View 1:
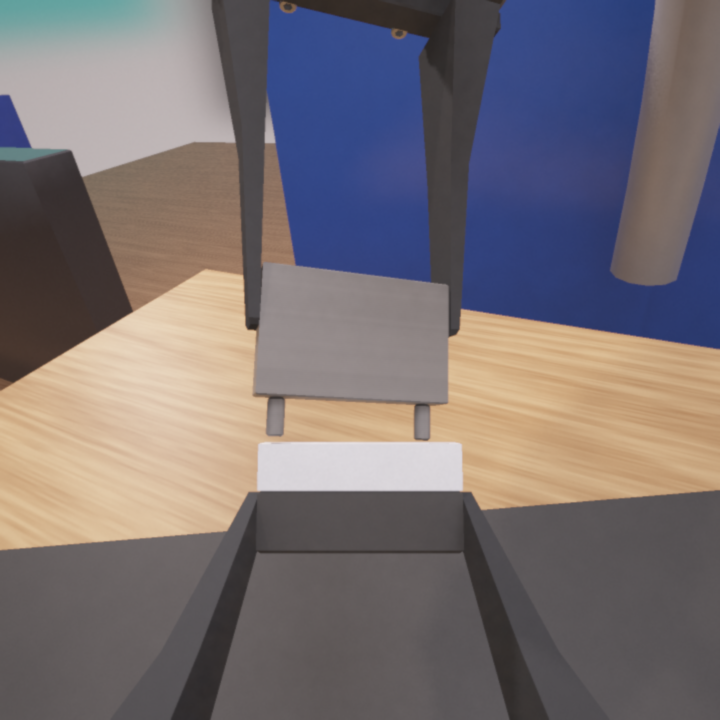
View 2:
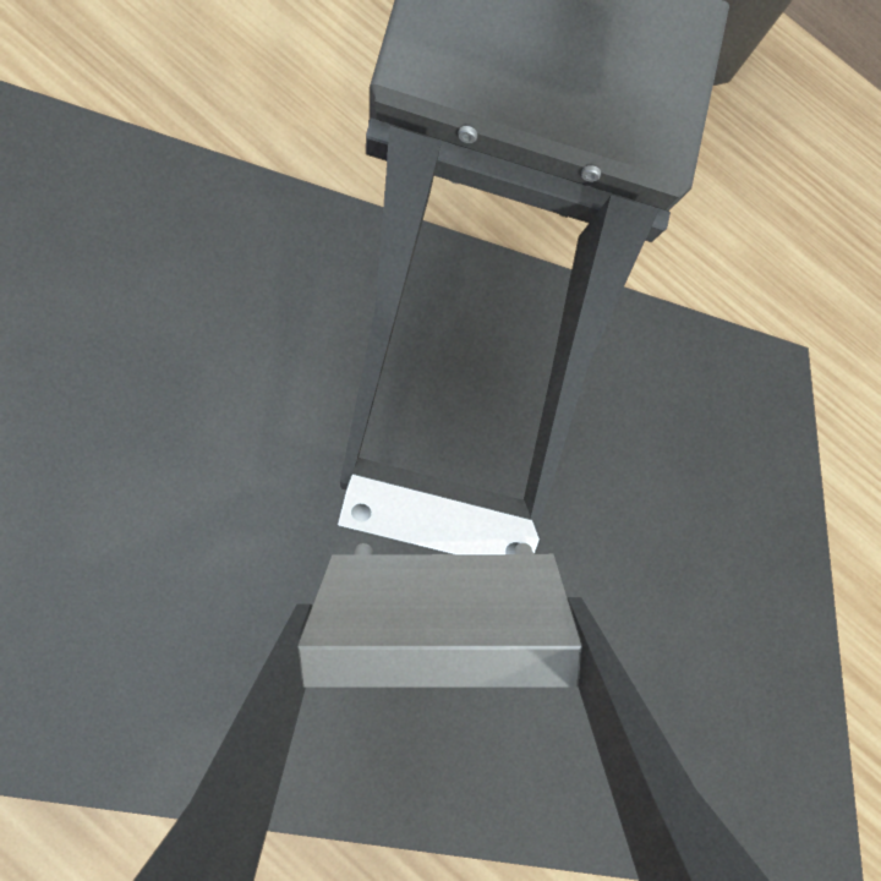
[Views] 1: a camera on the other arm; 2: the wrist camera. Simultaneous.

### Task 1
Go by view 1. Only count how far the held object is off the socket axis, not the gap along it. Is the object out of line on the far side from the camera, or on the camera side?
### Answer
On the far side from the camera, 3.7 mm.

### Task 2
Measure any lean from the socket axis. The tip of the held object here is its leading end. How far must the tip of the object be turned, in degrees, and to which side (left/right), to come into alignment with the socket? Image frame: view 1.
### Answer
2 degrees, right

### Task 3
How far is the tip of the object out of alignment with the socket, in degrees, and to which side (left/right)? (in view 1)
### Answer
2 degrees, left

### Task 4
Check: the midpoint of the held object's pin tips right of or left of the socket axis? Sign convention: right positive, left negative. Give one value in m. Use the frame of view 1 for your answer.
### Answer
-0.0020

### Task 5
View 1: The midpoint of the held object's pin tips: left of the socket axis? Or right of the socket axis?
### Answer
Left

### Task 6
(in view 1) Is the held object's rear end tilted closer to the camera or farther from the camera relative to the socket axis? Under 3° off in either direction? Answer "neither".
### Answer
neither

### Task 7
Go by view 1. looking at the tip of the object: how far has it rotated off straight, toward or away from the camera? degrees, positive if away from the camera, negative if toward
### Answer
-2°

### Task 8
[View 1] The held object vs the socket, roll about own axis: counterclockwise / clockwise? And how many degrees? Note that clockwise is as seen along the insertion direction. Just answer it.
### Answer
17° counterclockwise

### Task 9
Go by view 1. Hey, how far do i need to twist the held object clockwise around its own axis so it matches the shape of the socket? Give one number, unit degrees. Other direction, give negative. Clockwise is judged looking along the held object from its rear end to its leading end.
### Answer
17
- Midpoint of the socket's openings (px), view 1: (359, 443)
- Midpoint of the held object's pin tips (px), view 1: (351, 438)
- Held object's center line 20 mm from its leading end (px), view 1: (353, 357)
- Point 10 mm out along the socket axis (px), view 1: (359, 400)
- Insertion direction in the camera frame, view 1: [0.00, 0.99, -0.12]
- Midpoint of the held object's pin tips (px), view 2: (443, 549)
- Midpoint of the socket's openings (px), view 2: (439, 532)
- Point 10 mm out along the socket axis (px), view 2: (439, 552)
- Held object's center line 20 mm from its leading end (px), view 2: (441, 599)
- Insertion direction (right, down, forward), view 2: [-0.01, -0.30, 0.95]
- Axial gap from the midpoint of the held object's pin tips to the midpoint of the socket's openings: 0.0009 m
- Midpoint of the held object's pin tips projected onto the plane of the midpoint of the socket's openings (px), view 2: (443, 548)
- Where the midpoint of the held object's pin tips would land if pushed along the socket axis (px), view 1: (351, 442)

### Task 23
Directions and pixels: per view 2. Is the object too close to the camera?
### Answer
No.

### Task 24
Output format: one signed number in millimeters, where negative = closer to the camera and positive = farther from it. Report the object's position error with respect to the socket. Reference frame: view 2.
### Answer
4.1
